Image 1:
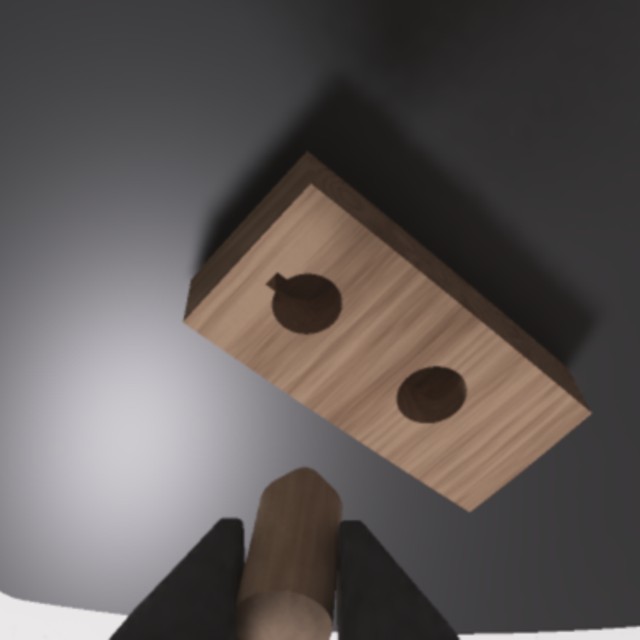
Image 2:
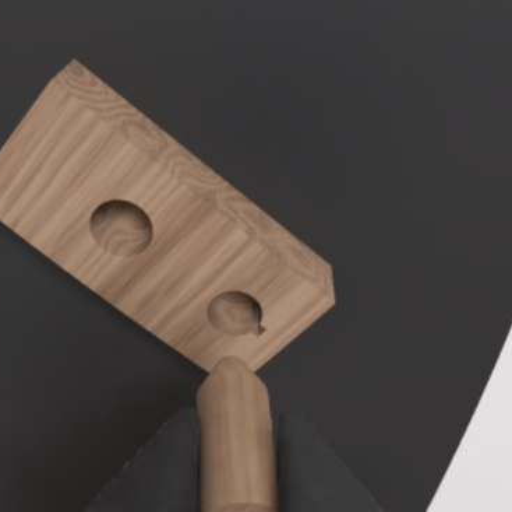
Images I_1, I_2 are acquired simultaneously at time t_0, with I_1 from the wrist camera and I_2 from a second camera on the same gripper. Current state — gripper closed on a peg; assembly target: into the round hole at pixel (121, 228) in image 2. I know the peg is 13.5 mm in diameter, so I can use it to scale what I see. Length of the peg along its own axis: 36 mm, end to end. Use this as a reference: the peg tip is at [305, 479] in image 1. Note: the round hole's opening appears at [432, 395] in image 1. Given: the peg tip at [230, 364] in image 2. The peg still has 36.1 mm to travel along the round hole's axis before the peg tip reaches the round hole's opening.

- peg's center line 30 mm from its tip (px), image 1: [286, 598]
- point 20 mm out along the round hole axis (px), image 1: [448, 456]
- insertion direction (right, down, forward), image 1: [-0.02, -0.44, 0.90]
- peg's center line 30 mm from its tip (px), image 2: [239, 494]
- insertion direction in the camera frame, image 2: [0.06, -0.41, 0.91]
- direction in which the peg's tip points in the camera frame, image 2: [-0.06, -0.54, 0.84]
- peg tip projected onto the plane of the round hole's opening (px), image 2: [240, 268]
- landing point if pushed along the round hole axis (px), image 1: [299, 361]
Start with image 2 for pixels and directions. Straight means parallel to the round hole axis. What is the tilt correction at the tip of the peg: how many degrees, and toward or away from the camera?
6° away from the camera
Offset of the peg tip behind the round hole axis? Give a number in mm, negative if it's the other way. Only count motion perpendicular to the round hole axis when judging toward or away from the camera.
+2
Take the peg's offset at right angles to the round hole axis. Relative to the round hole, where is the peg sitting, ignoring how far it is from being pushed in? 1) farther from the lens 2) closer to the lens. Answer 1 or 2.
1
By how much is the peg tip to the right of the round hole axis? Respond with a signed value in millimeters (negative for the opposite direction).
+31
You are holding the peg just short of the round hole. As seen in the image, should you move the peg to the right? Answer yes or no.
No
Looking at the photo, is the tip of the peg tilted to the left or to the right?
To the left.
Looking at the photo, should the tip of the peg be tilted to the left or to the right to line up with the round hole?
To the right.
